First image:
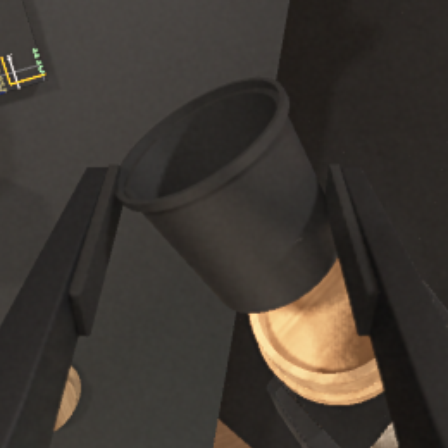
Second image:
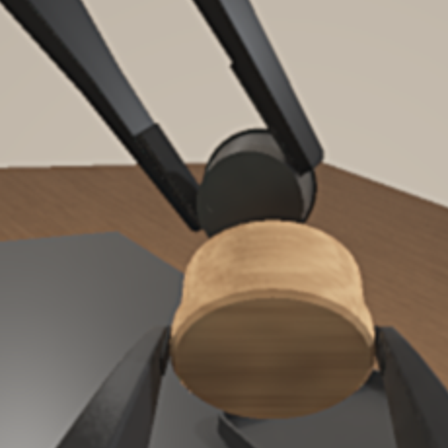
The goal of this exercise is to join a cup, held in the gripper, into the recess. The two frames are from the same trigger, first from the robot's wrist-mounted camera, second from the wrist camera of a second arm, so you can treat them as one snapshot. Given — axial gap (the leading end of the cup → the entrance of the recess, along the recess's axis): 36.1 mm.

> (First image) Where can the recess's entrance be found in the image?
[326, 299]
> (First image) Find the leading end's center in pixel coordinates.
[276, 256]
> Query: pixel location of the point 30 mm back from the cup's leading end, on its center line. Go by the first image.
[207, 152]
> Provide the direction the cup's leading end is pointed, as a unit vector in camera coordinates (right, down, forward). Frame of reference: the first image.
[0.49, 0.74, 0.46]
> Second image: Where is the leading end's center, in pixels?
[249, 206]
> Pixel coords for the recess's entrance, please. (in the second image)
[272, 288]
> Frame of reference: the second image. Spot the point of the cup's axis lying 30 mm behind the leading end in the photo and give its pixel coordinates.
[258, 189]
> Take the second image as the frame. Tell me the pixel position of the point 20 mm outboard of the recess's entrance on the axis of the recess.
[272, 234]
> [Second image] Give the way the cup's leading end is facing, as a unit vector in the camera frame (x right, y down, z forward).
[-0.07, 0.37, -0.92]
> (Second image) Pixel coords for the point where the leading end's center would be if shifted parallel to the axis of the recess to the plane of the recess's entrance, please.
[246, 298]
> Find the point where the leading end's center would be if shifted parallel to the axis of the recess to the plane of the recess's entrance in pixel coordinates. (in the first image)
[299, 308]
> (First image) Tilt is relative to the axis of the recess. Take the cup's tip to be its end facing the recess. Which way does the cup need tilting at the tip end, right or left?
Left
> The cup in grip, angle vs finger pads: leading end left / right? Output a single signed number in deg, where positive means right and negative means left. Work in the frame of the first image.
+29
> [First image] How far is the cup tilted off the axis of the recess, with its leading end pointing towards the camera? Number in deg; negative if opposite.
+27
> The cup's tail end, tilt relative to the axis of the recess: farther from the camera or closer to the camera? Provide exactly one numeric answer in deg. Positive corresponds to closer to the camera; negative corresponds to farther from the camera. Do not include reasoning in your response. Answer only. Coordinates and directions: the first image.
-27
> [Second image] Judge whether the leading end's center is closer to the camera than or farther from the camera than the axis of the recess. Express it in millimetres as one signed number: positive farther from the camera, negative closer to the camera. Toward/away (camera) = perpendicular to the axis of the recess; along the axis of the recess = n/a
+4.0
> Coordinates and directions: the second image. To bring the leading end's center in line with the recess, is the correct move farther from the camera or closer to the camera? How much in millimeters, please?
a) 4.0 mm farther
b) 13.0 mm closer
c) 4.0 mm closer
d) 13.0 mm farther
c
